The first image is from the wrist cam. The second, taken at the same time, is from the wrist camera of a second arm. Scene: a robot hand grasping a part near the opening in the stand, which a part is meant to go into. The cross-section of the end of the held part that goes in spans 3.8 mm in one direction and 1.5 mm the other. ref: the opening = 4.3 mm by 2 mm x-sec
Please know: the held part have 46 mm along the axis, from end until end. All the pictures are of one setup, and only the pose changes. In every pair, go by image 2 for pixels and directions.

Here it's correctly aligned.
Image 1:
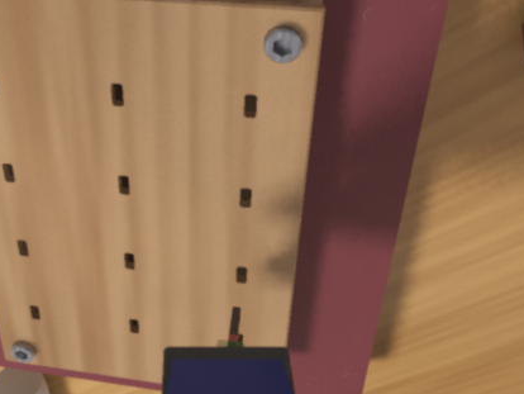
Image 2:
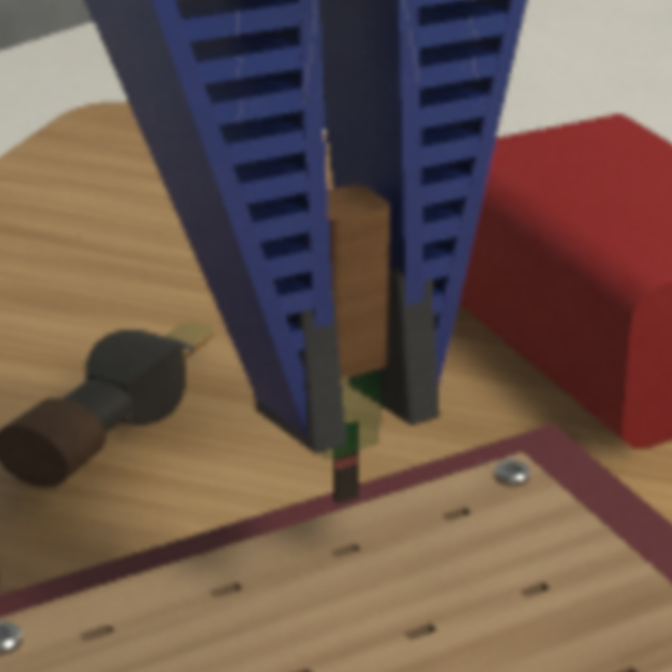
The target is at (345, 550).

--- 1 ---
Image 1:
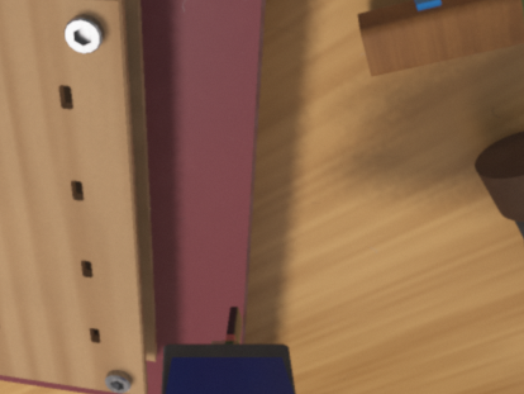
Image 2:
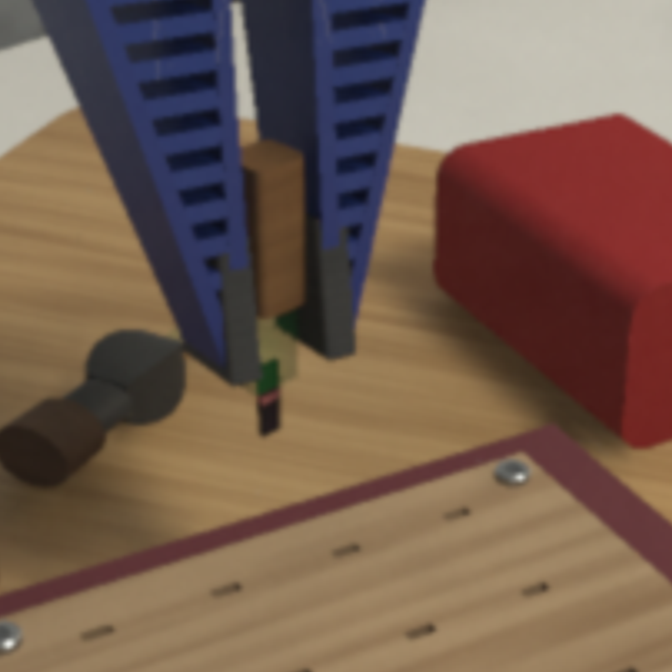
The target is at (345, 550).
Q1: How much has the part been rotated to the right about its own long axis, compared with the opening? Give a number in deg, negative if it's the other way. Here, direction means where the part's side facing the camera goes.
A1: 15
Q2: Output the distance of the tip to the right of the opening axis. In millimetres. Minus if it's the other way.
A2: -11.0
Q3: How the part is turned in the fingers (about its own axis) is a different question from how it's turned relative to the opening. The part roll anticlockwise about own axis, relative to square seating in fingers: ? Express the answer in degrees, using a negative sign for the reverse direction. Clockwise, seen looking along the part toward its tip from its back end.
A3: 15

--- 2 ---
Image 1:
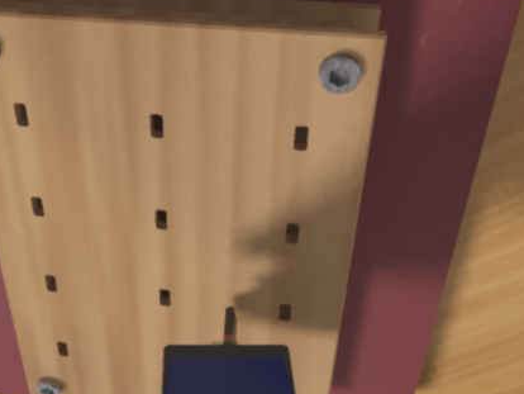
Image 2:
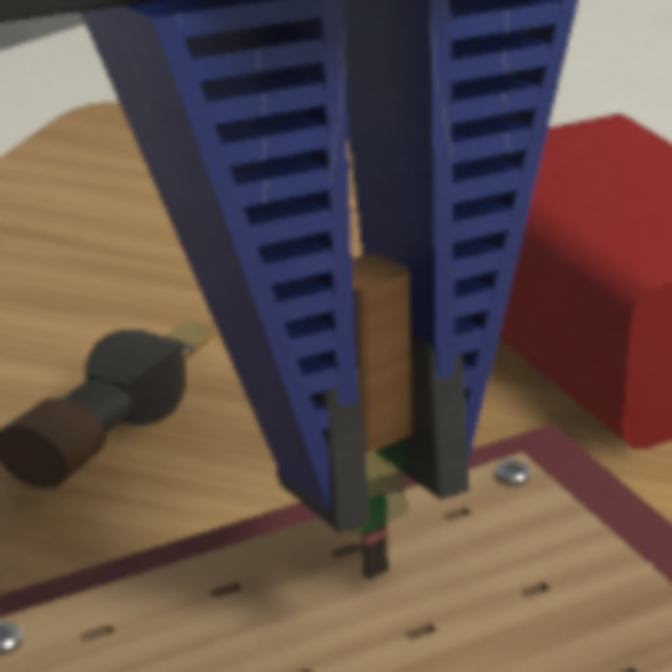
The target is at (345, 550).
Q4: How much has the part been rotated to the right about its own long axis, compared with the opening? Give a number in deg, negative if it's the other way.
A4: 11
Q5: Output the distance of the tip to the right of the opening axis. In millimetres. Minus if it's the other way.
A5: 4.2
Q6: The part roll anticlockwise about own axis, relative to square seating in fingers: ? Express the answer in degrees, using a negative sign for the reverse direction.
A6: 11

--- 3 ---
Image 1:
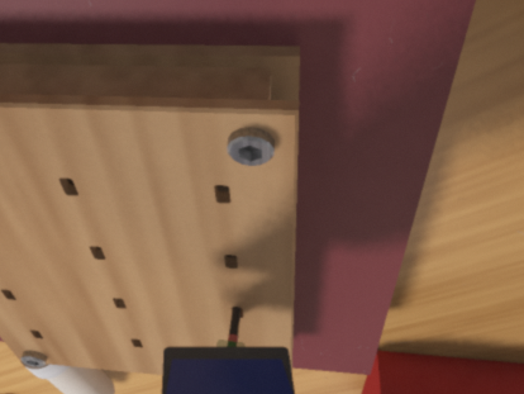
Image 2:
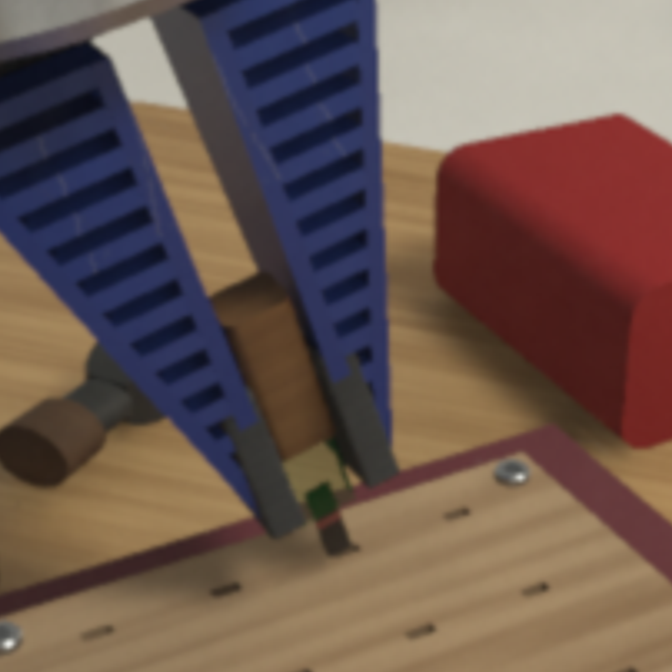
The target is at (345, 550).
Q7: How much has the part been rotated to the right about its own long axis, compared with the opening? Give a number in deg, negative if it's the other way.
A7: -4
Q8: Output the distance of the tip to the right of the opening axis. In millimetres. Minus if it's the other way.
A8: -0.9
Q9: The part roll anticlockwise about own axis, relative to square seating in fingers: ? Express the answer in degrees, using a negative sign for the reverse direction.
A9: 0

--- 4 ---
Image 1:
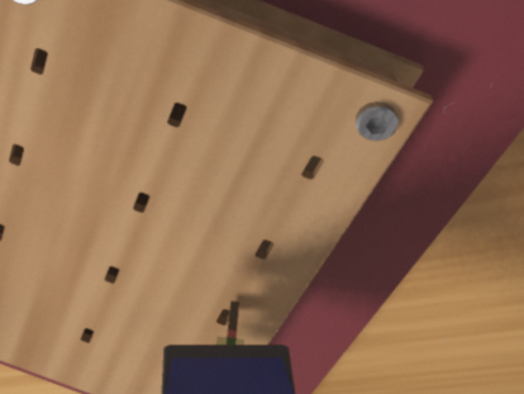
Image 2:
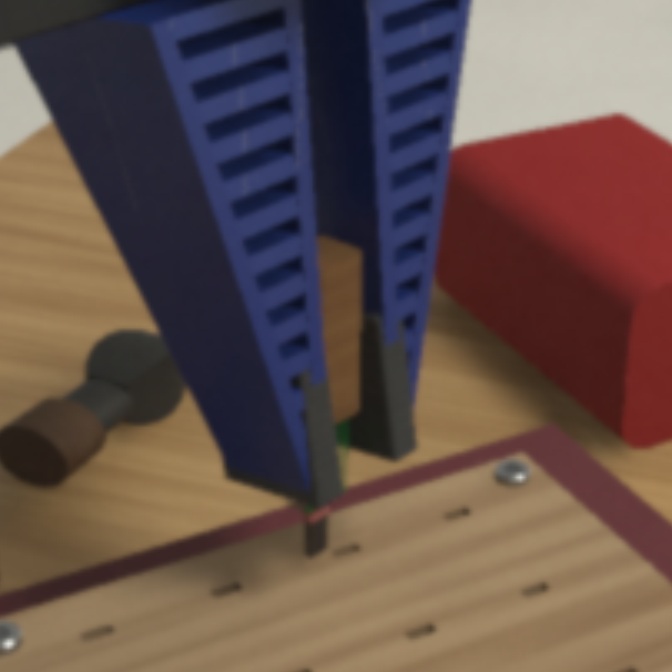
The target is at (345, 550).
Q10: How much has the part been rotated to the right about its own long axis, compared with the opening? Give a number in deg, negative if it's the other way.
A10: 19
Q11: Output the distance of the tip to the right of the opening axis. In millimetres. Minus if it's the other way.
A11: -4.2
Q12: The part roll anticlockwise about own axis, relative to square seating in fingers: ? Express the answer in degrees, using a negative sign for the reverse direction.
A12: 0

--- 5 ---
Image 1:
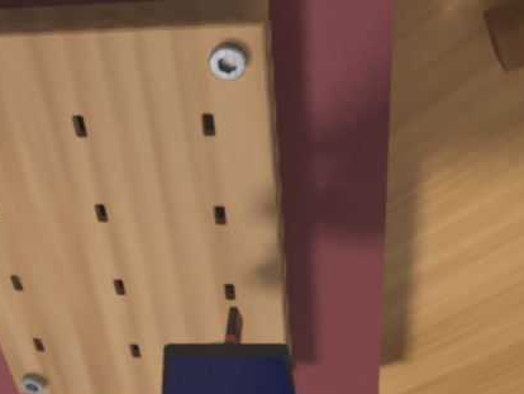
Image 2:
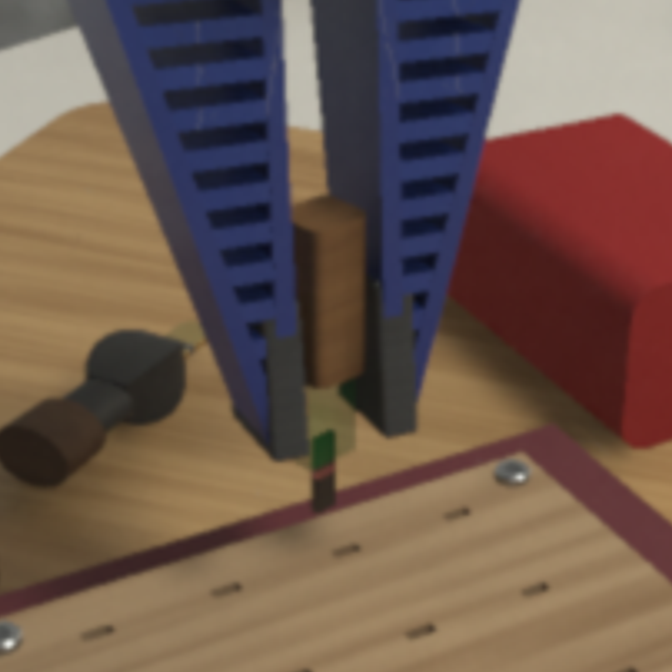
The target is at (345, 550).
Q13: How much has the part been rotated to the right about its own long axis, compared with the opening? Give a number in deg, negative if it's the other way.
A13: 14
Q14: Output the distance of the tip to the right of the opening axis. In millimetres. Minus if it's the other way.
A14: -3.1
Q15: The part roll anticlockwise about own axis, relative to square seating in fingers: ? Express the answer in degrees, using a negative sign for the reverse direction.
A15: 21
